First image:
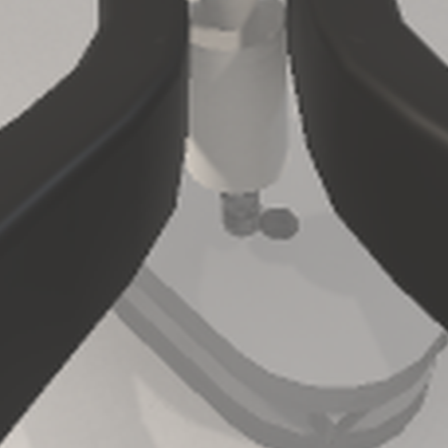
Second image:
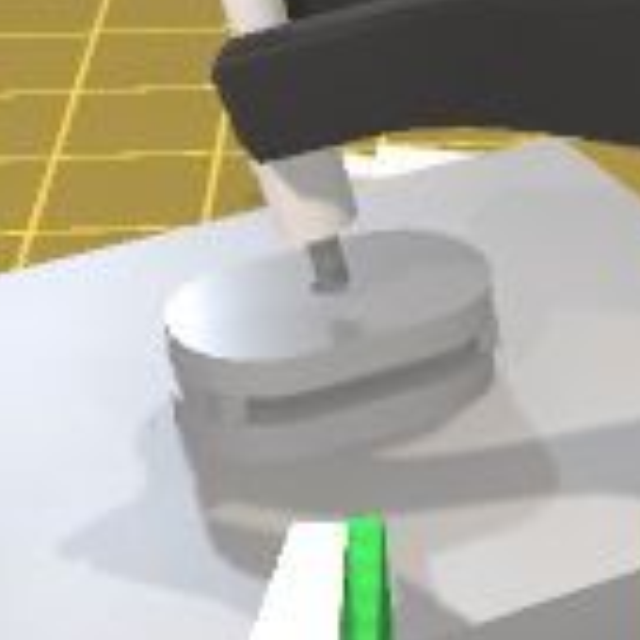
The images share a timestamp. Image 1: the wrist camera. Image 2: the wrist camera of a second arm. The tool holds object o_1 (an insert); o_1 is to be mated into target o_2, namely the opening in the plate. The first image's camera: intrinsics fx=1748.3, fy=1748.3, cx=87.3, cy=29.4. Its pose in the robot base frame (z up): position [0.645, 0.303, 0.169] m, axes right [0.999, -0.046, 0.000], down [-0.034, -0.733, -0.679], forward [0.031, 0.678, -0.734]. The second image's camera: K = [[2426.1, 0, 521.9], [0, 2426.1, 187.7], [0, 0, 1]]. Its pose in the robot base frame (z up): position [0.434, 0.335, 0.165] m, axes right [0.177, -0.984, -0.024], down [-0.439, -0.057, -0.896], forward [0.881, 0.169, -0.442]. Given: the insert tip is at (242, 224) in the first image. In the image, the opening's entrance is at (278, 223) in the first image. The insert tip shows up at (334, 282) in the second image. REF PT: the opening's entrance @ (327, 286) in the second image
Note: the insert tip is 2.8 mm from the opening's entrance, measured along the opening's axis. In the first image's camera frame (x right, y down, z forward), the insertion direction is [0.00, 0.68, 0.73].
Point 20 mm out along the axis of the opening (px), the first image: (297, 86)
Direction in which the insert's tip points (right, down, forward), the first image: [0.10, 0.79, 0.61]
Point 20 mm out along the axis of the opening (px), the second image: (317, 127)
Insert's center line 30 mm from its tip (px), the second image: (266, 47)
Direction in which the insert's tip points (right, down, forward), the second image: [0.20, 0.85, 0.49]
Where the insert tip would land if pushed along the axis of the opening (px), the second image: (336, 304)
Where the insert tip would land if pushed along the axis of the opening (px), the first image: (240, 241)
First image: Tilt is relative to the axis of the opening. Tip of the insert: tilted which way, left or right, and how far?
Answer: 7° to the right
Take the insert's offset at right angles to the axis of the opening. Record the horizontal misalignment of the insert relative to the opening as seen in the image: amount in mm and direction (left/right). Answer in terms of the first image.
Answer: 3.4 mm left
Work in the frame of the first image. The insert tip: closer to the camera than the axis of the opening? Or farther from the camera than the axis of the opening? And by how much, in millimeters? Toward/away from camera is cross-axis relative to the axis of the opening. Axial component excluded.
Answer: Closer, 2.7 mm
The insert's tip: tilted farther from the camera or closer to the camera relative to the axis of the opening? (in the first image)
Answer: Closer
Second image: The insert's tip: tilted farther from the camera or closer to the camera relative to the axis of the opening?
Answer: Farther
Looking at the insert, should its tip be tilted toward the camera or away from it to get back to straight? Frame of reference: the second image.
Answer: toward
